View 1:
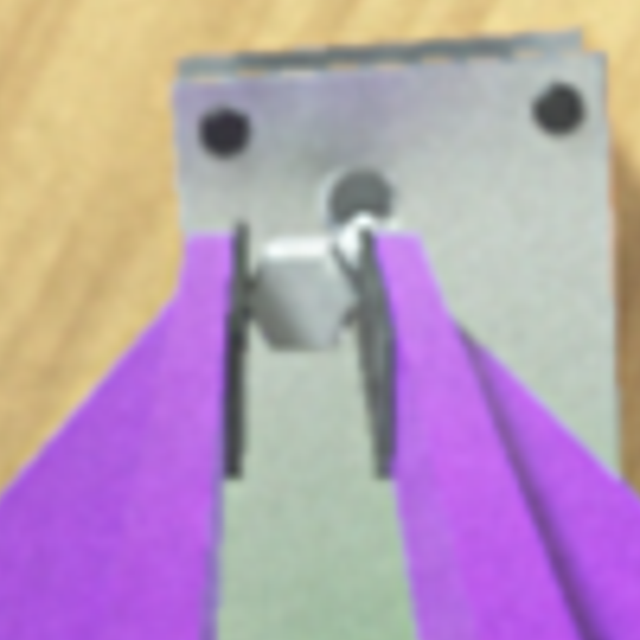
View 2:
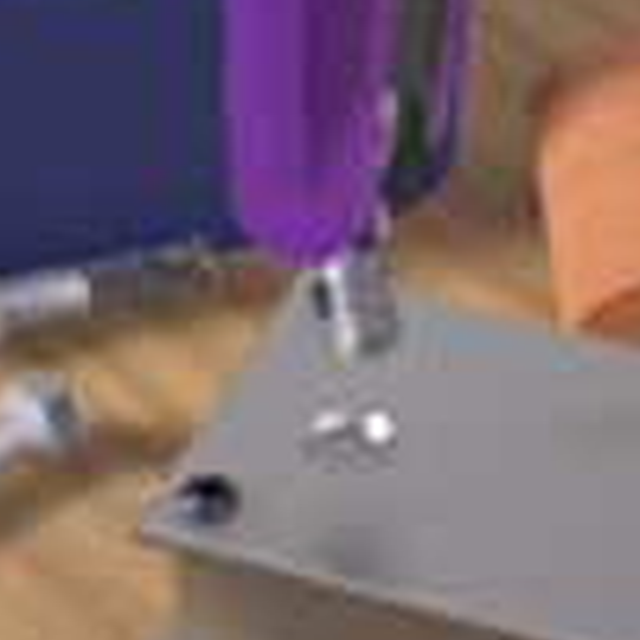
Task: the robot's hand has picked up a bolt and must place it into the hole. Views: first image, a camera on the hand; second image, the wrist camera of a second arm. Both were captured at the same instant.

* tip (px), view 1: (369, 244)
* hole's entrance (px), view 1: (361, 204)
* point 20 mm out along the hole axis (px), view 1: (370, 249)
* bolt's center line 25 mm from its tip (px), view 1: (310, 291)
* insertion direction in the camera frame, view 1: [0.01, -0.21, 0.98]
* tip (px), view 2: (371, 341)
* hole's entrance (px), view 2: (350, 441)
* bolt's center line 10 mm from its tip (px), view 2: (359, 267)
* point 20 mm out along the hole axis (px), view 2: (360, 270)
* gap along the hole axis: 12 mm
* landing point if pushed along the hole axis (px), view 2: (364, 444)
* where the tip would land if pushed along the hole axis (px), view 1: (364, 217)
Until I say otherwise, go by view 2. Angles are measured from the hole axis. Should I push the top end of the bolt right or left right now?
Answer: Right
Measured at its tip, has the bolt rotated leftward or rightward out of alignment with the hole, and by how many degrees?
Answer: Rightward, 9°
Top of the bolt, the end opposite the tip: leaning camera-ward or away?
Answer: Camera-ward
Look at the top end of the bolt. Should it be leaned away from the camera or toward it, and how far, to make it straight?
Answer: Away from the camera, 13 degrees
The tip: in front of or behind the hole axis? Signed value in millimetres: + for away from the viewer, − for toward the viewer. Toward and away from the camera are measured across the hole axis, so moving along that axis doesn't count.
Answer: 0
